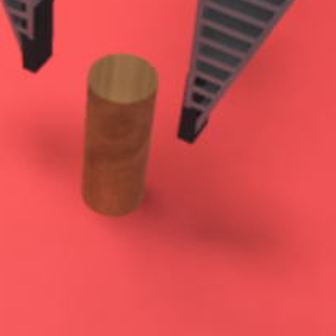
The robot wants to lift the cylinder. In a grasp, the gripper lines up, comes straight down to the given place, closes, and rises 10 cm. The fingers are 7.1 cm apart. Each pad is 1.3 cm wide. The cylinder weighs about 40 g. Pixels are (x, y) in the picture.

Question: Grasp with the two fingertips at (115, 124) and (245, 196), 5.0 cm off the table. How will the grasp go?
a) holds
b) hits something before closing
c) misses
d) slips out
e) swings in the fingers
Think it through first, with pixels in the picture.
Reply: Way in: a finger hits the cylinder at (127, 68).
Answer: b
